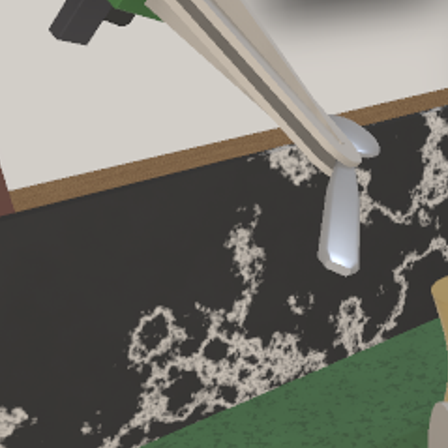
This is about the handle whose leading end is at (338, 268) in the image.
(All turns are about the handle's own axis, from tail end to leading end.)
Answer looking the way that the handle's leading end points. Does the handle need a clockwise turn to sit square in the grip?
no
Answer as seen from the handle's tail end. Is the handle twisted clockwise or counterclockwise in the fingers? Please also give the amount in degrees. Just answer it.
clockwise, 18°
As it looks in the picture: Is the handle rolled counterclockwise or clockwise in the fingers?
counterclockwise
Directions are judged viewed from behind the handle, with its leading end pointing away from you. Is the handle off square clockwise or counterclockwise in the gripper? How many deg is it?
clockwise, 18°
